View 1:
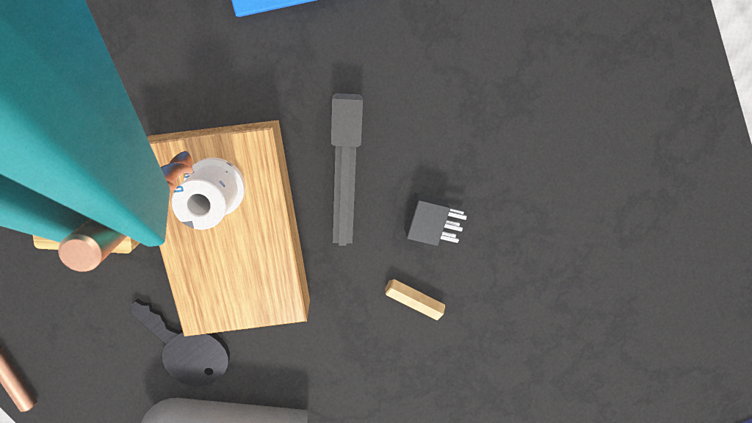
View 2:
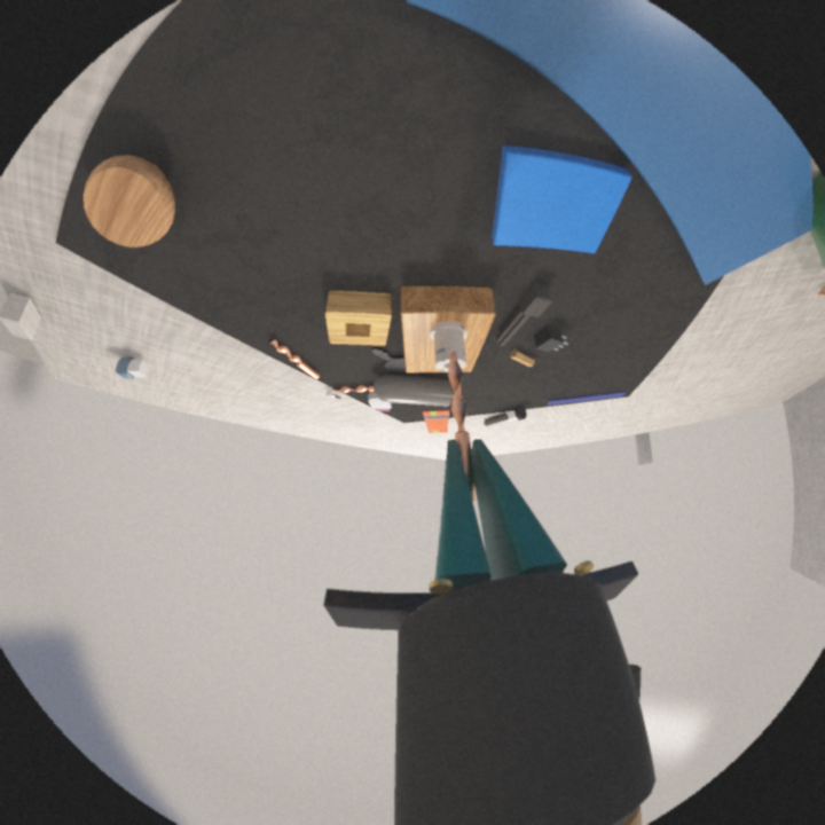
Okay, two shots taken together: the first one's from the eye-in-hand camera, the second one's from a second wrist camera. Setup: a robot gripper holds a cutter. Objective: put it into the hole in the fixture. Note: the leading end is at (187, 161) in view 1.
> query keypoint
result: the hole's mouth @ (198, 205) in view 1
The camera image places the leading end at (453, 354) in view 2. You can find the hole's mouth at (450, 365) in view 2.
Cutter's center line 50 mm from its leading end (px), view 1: (123, 215)
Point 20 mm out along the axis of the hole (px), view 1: (177, 227)
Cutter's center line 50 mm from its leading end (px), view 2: (464, 457)
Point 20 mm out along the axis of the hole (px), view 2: (452, 401)
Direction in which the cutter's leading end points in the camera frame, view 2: [-0.06, -0.96, 0.26]
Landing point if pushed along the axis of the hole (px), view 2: (453, 354)
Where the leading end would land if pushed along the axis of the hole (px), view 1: (187, 161)
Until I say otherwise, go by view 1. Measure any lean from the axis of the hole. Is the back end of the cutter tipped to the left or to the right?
right
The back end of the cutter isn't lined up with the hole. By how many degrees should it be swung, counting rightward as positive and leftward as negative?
-3°
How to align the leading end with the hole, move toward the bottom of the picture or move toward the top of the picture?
Down
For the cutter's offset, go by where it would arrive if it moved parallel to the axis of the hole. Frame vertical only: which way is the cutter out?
Toward the top
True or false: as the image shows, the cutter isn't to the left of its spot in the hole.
False
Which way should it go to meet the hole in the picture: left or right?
Right
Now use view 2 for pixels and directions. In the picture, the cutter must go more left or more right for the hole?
More left
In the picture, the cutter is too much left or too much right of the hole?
Too much right
